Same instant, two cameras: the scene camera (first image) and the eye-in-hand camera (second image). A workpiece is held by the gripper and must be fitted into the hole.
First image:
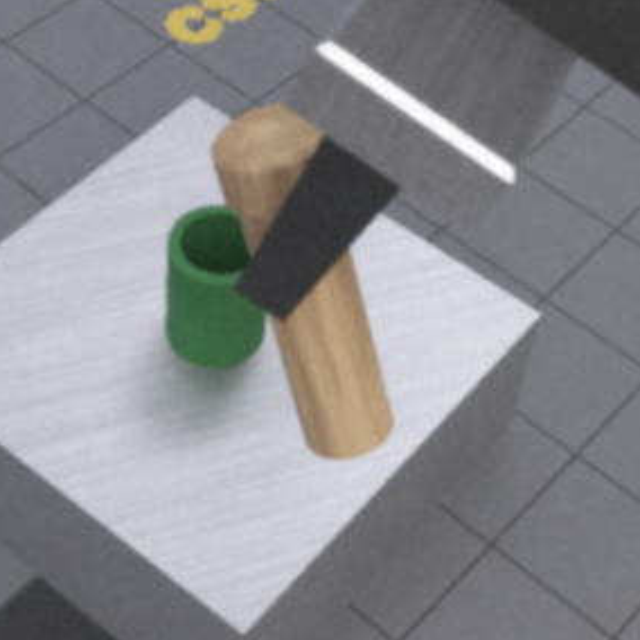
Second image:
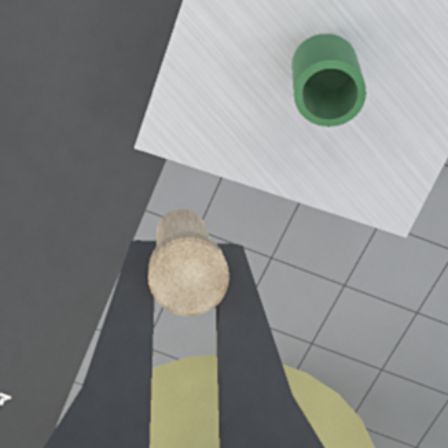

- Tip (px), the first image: [349, 428]
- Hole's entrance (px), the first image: [220, 243]
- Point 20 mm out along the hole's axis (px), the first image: [227, 127]
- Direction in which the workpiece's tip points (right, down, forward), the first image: [0.21, 0.84, 0.50]
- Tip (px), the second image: [181, 234]
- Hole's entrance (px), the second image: [329, 94]
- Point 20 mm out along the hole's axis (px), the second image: [337, 138]
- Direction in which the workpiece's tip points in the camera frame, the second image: [0.01, -0.07, 1.00]
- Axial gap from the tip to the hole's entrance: 9.6 mm
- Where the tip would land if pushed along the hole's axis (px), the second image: [185, 210]
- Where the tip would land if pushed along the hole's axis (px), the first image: [341, 480]
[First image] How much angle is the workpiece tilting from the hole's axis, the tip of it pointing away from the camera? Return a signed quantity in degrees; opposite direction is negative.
-13
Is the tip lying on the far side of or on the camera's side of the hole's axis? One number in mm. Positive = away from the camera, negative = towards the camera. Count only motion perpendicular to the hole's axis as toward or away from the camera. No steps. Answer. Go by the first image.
-32.6
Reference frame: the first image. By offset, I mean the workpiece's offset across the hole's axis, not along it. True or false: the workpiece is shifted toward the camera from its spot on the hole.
True
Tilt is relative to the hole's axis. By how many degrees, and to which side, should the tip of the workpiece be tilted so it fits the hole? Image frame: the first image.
18° to the left
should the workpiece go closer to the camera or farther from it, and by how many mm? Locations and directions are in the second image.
closer to the camera, 25.3 mm
